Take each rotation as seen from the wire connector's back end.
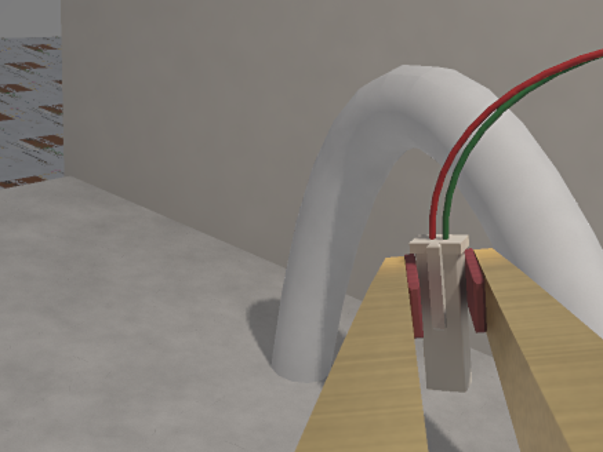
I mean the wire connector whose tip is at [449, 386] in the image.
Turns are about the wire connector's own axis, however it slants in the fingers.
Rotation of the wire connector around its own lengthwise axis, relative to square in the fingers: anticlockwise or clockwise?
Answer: clockwise
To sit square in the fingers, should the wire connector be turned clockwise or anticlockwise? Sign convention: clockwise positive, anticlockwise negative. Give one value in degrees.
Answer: -21
